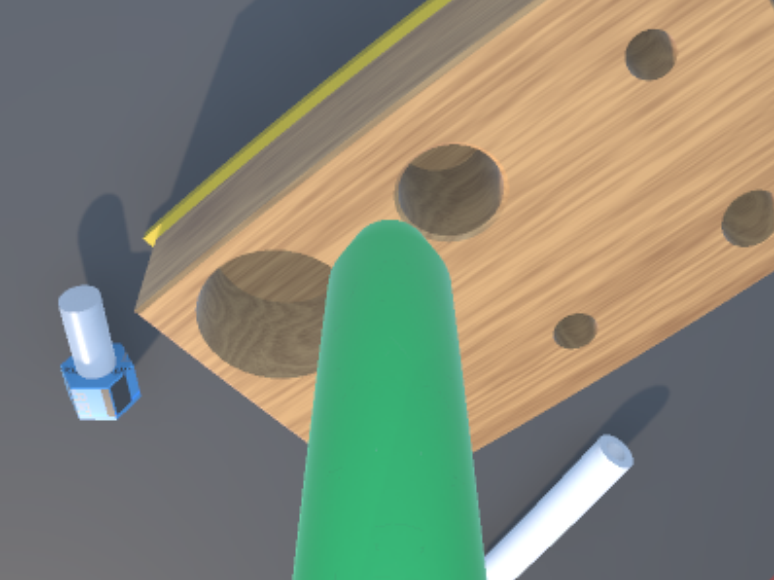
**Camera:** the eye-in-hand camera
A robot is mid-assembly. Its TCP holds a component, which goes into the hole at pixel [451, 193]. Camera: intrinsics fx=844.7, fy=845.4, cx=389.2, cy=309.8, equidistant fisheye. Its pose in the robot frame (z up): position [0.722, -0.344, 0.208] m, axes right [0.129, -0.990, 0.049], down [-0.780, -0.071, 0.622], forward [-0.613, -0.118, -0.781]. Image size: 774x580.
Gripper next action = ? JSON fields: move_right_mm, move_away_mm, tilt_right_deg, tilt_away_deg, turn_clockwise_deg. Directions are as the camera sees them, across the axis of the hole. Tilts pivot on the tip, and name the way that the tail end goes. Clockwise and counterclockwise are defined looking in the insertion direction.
{"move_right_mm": 15.8, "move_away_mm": 15.7, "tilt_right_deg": 2, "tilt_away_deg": 8, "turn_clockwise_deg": 0}

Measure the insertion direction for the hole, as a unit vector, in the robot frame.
[0.00, 0.00, -1.00]

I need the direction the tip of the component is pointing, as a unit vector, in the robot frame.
[-0.12, -0.06, -0.99]

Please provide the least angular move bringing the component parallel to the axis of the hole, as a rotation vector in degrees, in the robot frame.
[4, -7, 0]

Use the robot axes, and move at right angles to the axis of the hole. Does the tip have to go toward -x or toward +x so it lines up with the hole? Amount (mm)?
-x, 11 mm

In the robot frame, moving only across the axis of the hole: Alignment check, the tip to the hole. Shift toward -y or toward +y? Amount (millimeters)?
-y, 20 mm

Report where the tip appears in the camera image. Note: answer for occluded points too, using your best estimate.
(389, 255)

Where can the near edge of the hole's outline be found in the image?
(445, 147)

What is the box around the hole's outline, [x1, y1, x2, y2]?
[398, 146, 504, 238]

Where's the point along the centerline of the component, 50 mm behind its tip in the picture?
(389, 408)

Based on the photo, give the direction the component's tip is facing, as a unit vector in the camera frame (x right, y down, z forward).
[0.00, -0.51, 0.86]

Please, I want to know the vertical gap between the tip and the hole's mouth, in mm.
45 mm

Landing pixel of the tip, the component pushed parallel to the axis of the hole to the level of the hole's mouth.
(380, 149)

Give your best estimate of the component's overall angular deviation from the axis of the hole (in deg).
8.1°
